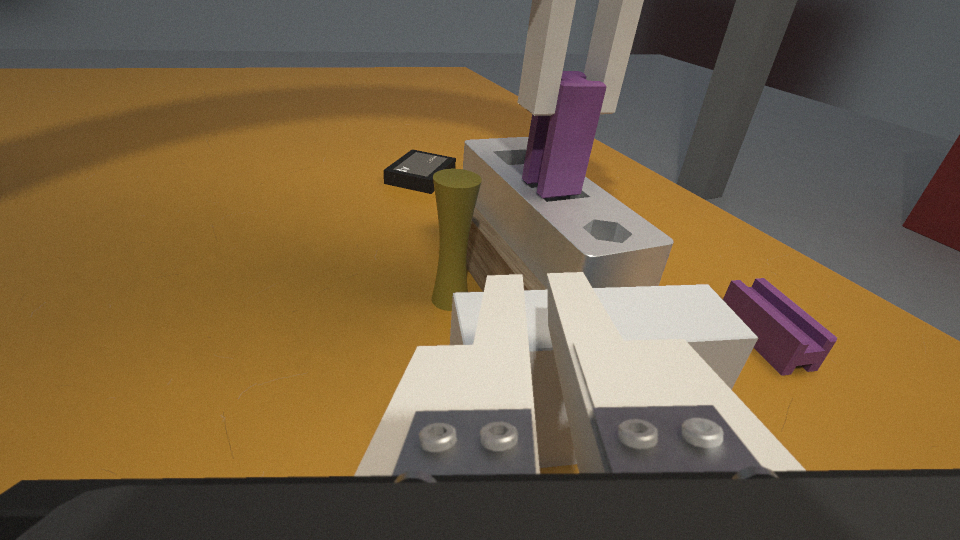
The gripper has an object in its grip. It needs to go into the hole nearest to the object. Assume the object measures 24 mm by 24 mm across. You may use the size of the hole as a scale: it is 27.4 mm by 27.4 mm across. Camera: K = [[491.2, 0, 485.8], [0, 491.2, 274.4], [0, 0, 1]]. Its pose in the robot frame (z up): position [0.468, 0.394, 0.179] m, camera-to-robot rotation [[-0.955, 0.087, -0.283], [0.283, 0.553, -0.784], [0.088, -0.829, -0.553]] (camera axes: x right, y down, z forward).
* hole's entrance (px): (556, 188)
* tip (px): (550, 187)
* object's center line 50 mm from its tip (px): (569, 94)
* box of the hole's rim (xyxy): [525, 177, 587, 201]
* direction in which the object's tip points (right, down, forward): [-0.11, 0.82, 0.57]
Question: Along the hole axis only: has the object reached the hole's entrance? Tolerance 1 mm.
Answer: yes
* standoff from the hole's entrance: 0.6 mm
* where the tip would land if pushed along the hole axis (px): (550, 188)
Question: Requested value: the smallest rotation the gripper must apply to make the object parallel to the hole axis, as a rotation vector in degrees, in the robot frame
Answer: [2, 1, 0]
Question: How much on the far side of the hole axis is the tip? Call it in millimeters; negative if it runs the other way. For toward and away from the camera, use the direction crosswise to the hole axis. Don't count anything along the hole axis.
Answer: -1.3
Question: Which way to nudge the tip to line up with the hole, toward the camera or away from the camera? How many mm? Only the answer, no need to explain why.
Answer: away, 1.3 mm
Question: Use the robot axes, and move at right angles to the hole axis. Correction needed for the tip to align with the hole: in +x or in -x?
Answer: -x
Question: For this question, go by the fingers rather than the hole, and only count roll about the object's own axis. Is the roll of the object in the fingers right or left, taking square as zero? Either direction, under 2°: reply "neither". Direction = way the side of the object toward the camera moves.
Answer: neither
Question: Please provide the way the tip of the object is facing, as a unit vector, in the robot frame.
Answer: [0.01, -0.03, -1.00]
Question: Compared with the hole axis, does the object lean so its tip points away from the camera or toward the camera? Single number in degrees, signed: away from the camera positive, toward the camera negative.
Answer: +1
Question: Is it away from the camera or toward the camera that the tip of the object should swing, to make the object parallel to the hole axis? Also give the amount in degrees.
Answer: toward, 1°
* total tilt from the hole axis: 2°
